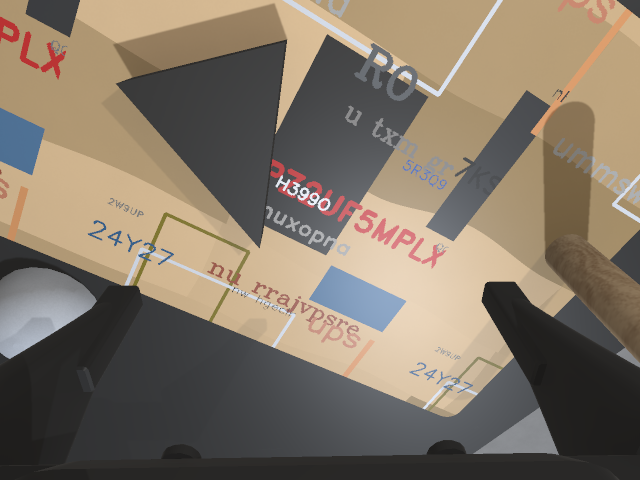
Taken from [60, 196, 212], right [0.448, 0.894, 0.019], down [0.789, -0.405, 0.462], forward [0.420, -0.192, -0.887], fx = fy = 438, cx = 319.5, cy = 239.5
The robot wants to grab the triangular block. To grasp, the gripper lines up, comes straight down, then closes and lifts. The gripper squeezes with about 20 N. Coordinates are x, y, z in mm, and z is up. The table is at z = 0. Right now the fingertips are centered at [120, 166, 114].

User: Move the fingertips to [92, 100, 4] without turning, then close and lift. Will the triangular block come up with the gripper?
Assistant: No.
